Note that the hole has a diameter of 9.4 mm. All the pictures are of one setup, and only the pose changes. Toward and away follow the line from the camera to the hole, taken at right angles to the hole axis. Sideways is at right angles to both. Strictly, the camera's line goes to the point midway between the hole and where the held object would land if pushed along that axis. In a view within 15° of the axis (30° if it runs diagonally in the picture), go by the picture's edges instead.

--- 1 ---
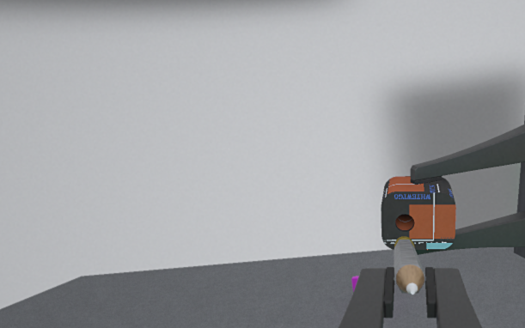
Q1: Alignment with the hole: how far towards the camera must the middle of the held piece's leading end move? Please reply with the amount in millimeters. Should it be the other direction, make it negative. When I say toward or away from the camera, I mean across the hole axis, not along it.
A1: 4.2
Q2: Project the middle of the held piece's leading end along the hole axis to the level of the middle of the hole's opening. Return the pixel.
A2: (404, 230)
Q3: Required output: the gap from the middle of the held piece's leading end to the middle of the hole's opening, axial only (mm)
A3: 17.9

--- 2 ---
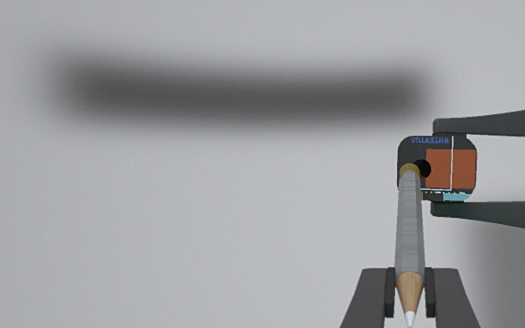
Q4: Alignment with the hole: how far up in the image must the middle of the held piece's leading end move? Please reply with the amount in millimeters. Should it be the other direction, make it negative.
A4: 1.1
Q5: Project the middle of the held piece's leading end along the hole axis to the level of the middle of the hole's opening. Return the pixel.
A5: (414, 171)
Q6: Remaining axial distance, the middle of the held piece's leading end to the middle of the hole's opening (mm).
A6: Can't tell exactly from nearly end-on: about 3 to 26 mm. A side view would settle it.

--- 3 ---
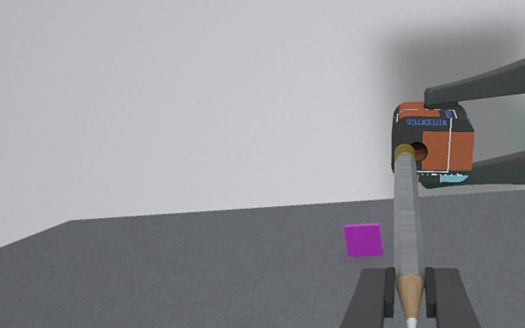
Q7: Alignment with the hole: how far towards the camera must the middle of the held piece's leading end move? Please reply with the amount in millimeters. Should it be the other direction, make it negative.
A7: -1.8
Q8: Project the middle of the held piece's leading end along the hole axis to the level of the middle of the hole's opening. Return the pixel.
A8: (404, 148)
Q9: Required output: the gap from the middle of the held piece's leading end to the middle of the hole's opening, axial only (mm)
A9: 5.5

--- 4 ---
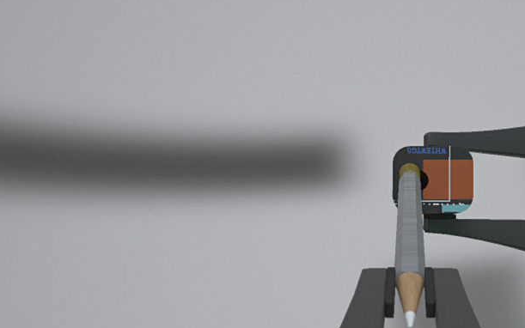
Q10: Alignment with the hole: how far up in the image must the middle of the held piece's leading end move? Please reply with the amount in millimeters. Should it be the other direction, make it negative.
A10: -3.3
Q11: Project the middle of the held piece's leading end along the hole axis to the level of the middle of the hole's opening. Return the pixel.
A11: (409, 173)
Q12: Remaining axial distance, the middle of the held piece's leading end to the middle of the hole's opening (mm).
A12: Can't tell exactly from nearly end-on: about 0 to 17 mm. A side view would settle it.

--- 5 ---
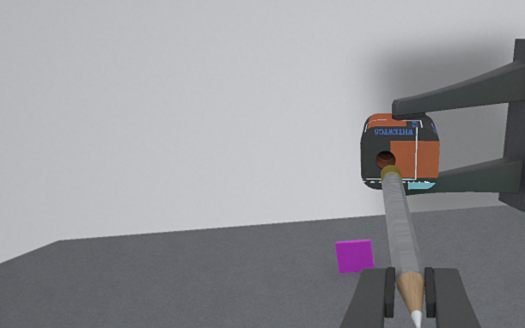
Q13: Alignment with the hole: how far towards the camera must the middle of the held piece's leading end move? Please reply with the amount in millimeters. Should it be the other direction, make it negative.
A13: 2.1
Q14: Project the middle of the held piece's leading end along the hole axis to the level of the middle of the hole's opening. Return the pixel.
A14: (390, 165)
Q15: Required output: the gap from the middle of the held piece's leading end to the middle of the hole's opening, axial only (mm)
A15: 12.5

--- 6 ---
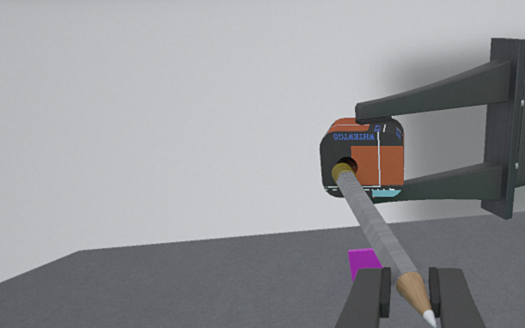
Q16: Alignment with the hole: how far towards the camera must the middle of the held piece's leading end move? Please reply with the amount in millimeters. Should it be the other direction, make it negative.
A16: 1.7
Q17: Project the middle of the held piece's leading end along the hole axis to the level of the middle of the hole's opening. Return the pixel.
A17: (342, 169)
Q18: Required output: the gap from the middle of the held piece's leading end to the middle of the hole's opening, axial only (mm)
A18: 4.0

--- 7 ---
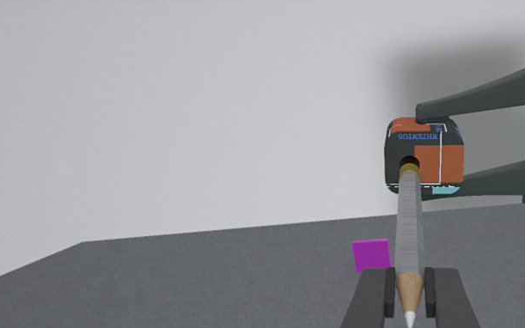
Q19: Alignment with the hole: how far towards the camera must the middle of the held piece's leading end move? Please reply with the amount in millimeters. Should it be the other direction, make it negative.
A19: 0.0
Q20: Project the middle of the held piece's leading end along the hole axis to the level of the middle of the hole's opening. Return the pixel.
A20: (409, 165)
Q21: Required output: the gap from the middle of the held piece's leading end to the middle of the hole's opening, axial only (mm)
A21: 9.5

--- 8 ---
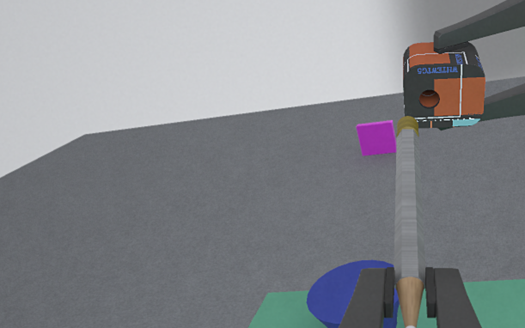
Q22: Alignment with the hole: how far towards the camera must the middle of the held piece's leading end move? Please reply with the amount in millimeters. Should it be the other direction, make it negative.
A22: 0.1
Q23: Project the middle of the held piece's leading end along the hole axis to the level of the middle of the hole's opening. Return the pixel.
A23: (407, 101)
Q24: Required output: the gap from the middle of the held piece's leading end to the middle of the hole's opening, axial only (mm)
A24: 22.0
